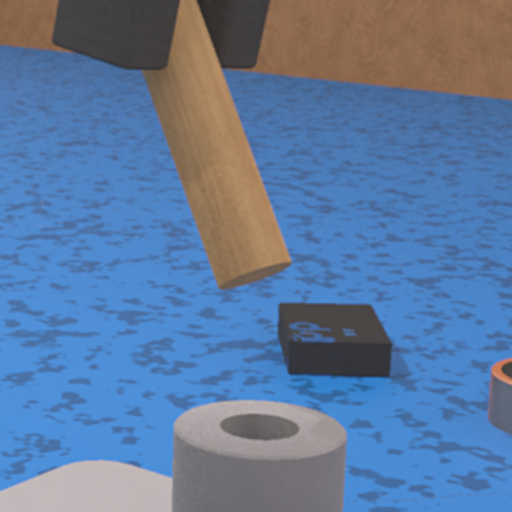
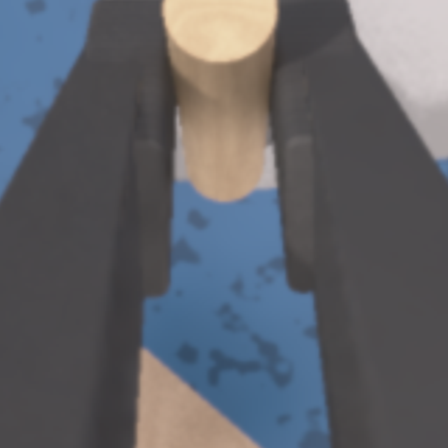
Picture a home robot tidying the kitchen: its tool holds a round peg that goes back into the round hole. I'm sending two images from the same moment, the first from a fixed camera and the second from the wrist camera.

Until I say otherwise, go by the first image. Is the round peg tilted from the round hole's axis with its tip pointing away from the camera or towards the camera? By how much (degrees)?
22° towards
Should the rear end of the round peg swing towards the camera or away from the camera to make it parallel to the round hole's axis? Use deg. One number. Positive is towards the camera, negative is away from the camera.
22
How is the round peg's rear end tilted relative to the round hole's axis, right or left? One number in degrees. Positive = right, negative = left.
-21
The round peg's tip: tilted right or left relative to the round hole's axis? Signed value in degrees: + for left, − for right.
-21
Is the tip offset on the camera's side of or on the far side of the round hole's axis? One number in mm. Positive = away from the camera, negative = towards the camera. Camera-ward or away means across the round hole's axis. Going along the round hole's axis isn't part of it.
-2.9
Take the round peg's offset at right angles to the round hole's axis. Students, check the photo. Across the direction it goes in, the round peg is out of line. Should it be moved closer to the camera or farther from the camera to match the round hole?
Farther
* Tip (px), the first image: (255, 276)
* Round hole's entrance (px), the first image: (259, 426)
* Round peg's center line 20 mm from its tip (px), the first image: (206, 141)
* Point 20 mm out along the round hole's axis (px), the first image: (264, 289)
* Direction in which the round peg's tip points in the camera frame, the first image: [0.30, 0.93, -0.20]
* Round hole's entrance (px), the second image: (254, 113)
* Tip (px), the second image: (224, 162)
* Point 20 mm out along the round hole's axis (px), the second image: (248, 151)
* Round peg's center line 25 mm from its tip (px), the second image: (223, 113)
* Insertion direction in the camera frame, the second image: [0.06, -0.21, 0.98]
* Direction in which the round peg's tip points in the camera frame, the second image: [0.01, 0.32, 0.95]
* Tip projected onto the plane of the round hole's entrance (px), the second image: (233, 118)
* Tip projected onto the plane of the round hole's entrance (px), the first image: (249, 433)
